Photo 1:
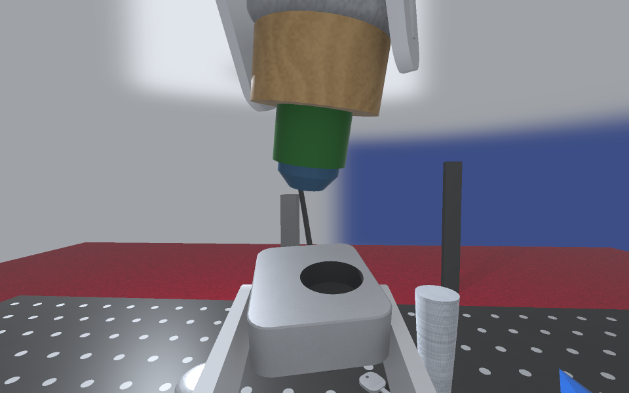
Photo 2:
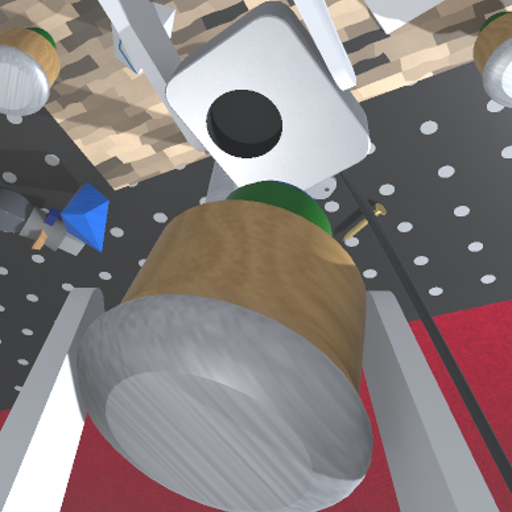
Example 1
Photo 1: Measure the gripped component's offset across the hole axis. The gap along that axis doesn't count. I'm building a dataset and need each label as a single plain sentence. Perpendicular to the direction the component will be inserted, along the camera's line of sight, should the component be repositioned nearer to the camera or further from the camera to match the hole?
It should be repositioned nearer to the camera.
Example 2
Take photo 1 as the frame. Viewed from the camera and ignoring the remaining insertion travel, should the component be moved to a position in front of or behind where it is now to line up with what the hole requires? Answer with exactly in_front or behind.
in_front
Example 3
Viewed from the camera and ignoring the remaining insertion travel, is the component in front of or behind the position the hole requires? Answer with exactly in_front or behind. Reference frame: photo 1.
behind
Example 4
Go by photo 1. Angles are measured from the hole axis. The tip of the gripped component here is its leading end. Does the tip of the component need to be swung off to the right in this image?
Yes.
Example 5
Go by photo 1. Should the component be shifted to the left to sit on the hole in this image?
No
